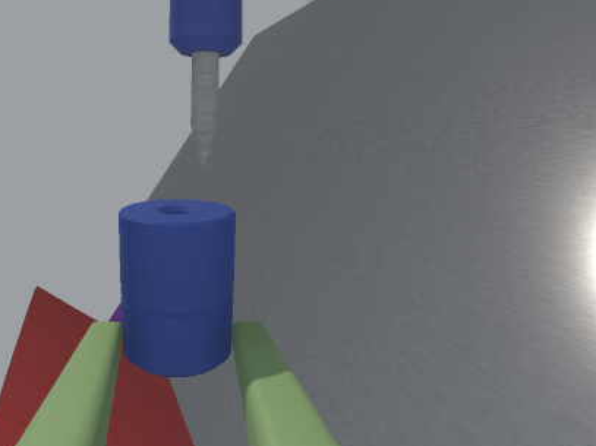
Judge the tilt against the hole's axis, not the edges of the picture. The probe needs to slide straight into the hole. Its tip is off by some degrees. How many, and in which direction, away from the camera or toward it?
4 degrees, toward the camera.

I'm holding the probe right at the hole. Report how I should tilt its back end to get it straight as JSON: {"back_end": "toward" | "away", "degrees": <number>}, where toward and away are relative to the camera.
{"back_end": "toward", "degrees": 4}

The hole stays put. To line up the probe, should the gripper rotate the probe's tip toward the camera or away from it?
Rotate the tip 4° away from the camera.

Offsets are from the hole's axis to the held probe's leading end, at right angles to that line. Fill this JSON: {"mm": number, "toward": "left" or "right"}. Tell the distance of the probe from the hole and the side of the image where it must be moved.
{"mm": 4.6, "toward": "left"}

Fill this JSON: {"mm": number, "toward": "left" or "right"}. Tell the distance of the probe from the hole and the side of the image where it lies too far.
{"mm": 4.6, "toward": "right"}

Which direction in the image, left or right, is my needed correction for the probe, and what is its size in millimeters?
Left, 4.6 mm
